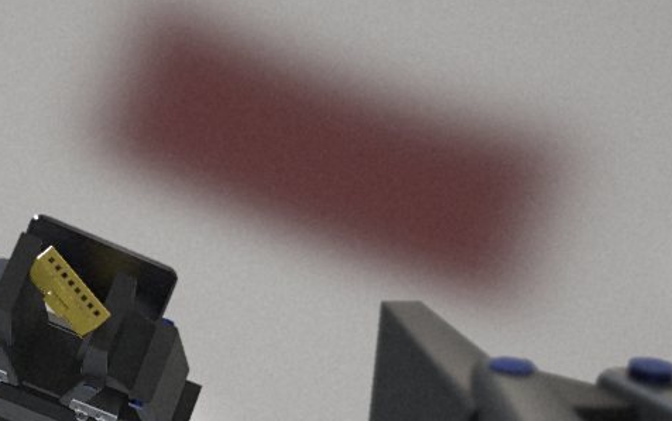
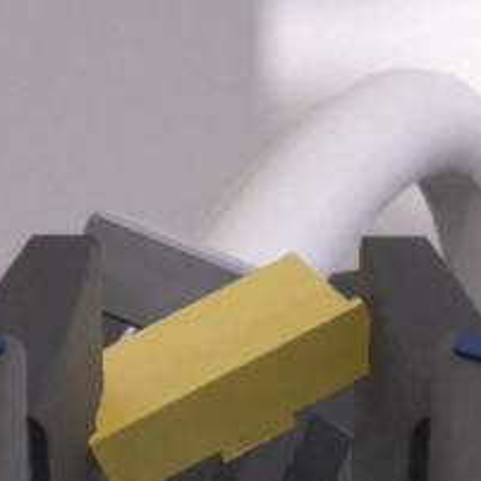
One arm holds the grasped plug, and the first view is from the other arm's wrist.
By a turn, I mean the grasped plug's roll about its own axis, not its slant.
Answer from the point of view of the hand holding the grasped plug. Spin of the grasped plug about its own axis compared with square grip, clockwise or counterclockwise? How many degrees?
counterclockwise, 27 deg
